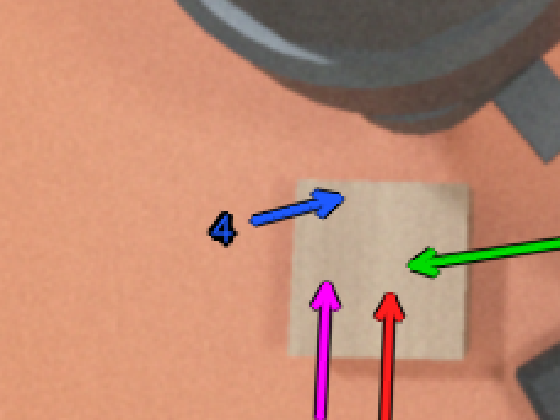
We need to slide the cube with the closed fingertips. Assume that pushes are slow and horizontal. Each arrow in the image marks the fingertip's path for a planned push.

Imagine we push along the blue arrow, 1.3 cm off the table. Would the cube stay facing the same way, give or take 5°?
No
